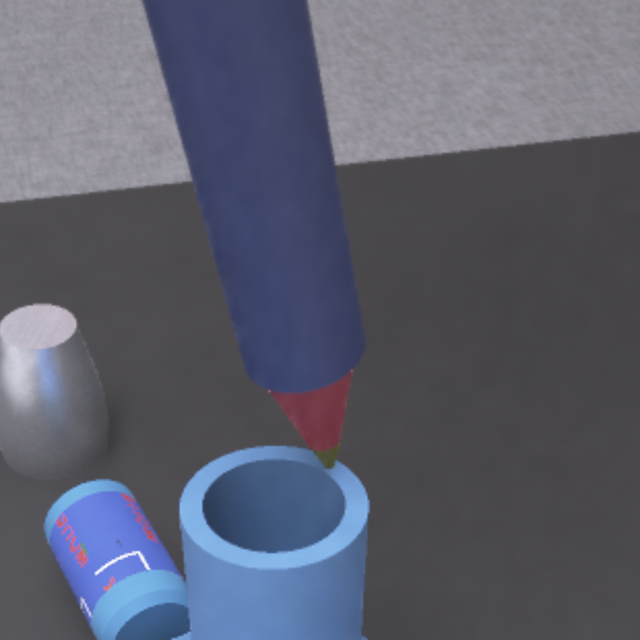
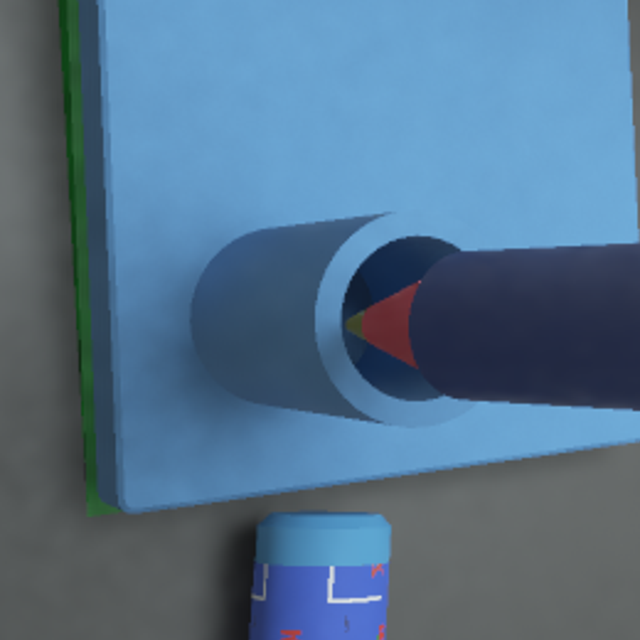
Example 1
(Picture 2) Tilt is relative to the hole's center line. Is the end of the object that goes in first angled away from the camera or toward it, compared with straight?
toward

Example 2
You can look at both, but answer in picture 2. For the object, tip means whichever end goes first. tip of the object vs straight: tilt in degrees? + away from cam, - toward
-12°

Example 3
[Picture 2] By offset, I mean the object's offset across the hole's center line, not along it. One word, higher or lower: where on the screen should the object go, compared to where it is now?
higher

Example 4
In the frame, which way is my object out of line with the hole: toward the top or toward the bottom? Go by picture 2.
bottom

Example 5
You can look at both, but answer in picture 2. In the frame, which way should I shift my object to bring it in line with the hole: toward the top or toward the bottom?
top

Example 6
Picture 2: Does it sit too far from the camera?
No.

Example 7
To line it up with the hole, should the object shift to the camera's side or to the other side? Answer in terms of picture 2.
the other side

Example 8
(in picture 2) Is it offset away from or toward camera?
Toward
